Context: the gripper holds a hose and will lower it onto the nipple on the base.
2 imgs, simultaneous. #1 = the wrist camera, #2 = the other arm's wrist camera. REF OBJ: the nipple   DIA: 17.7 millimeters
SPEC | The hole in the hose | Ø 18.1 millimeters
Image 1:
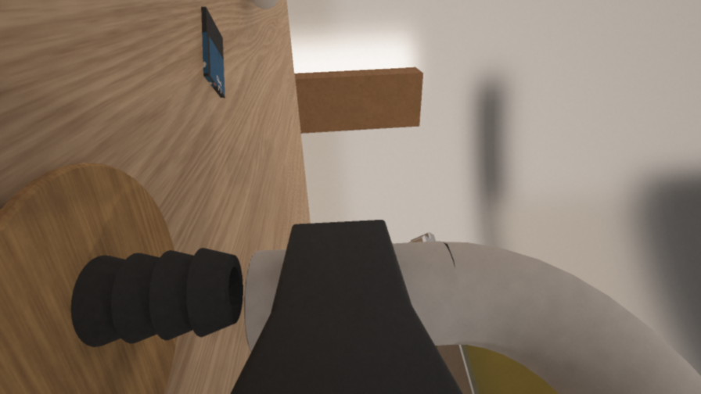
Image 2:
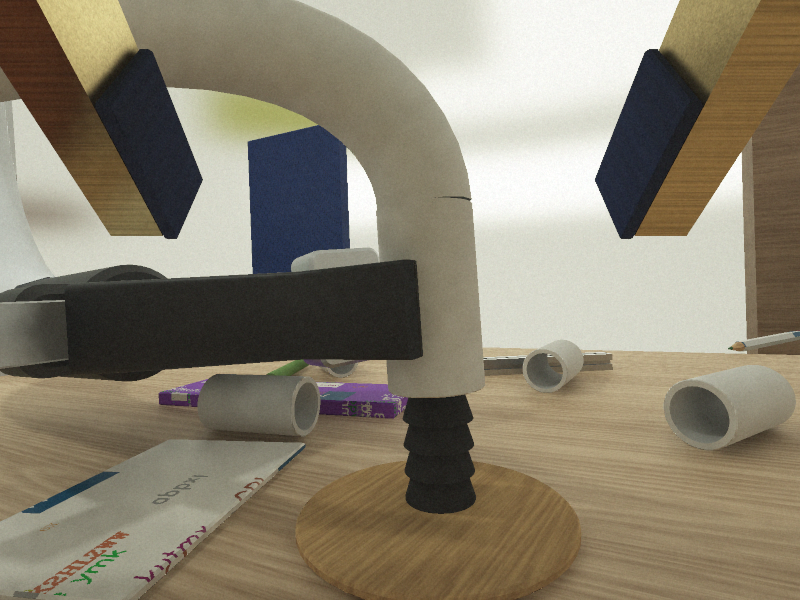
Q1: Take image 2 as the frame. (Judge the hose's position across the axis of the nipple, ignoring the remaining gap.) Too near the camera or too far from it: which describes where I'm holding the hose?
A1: Too near the camera.
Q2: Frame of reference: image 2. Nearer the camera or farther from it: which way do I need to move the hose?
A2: Farther from it.
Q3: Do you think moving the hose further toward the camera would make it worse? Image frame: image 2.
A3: Yes
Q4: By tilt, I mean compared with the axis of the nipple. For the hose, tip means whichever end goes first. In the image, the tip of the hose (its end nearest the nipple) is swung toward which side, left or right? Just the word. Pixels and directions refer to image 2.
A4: right
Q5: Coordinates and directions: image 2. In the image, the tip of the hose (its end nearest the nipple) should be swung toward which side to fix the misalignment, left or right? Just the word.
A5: left
